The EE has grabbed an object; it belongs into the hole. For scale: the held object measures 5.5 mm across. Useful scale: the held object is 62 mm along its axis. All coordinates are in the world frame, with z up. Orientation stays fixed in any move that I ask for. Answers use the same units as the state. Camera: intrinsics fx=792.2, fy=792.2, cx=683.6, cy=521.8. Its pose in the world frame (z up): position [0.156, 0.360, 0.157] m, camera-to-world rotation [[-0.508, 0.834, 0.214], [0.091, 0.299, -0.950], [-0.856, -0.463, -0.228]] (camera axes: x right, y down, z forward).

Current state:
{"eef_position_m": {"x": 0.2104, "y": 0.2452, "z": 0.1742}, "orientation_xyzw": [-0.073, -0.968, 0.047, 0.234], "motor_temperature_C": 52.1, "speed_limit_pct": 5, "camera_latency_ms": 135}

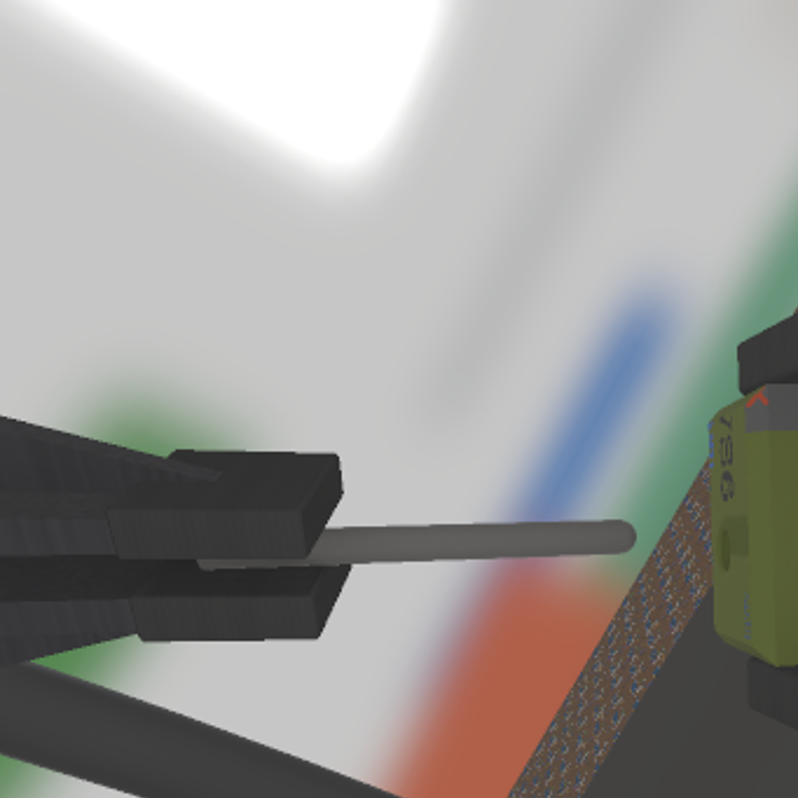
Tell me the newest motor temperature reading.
52.1 C
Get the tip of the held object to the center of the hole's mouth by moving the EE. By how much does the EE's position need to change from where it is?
{"x": -0.0074, "y": 0.0114, "z": -0.0100}
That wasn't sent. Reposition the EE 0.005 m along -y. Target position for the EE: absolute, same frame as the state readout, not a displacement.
{"x": 0.2104, "y": 0.2402, "z": 0.1742}
